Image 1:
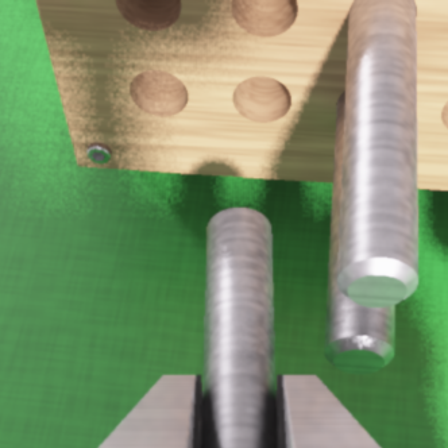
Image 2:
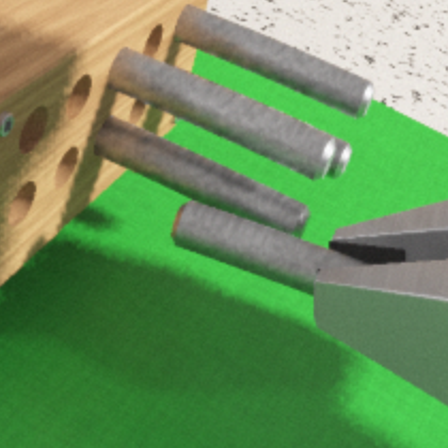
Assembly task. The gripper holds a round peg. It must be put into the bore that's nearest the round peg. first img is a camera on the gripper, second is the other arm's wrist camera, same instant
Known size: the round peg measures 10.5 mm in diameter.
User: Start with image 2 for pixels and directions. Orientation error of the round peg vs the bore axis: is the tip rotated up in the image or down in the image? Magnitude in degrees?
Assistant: 6.9° down
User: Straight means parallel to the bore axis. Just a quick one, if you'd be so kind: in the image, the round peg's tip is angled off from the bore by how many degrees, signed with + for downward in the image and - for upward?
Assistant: +6.9°
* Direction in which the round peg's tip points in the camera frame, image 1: [0.00, -0.86, 0.51]
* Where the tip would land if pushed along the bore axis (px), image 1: [253, 96]
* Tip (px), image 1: [239, 224]
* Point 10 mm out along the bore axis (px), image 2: [104, 185]
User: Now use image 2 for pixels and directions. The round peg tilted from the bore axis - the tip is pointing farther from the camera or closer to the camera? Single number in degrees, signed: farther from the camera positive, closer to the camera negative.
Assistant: -1.5
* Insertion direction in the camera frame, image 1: [0.09, -0.89, 0.44]
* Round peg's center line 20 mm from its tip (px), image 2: [264, 251]
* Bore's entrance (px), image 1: [262, 100]
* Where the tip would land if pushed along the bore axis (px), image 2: [63, 167]
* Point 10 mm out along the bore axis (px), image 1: [257, 141]
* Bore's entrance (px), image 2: [66, 167]
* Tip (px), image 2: [177, 221]
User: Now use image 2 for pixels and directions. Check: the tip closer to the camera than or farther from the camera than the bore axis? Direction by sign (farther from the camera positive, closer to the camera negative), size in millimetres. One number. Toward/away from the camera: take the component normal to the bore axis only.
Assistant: -1.7
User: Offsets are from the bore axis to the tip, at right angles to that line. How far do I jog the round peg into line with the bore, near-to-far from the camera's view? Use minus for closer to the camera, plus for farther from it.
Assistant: +1.7 mm
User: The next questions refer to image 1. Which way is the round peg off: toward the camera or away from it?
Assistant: Toward the camera, 0.7 mm.
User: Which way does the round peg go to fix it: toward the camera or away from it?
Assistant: Away from the camera, 0.7 mm.
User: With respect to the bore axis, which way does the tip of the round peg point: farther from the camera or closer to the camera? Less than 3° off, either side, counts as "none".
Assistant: Farther
